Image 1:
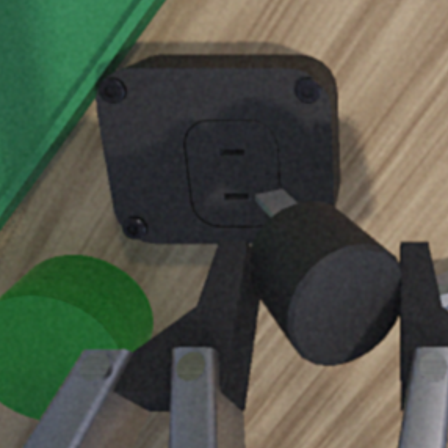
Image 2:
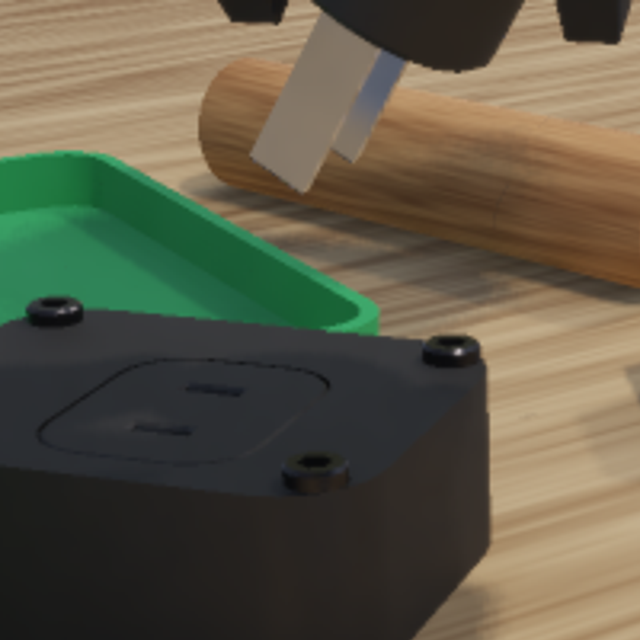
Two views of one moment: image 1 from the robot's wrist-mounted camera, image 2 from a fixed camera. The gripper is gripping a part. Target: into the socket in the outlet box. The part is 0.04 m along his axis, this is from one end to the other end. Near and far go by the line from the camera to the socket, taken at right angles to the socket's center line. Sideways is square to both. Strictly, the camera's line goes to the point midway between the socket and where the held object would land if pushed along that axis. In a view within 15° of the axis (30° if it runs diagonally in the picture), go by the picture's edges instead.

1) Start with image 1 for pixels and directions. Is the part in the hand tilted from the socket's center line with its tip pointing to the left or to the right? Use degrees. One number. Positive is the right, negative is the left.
-26
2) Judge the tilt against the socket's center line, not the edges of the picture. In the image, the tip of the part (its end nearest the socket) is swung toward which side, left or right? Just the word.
left
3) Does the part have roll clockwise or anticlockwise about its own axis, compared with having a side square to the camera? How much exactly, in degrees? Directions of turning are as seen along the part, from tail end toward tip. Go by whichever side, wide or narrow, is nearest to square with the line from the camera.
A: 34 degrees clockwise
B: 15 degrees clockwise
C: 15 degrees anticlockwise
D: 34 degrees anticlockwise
A
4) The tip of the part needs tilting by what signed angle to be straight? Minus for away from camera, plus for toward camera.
+17°
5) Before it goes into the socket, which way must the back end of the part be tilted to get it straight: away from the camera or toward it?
The back end must be tilted 17° away from the camera.
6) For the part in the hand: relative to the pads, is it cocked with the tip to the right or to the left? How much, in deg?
31 degrees left
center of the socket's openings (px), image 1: (233, 175)
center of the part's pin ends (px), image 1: (270, 220)
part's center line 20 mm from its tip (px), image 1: (305, 258)
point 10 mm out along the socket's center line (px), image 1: (223, 189)
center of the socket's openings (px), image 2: (187, 408)
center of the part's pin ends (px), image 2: (303, 160)
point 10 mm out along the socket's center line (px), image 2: (179, 317)
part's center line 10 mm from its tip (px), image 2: (347, 75)
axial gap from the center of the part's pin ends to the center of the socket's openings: 27.5 mm
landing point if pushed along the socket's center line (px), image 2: (318, 423)
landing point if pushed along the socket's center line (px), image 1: (290, 175)
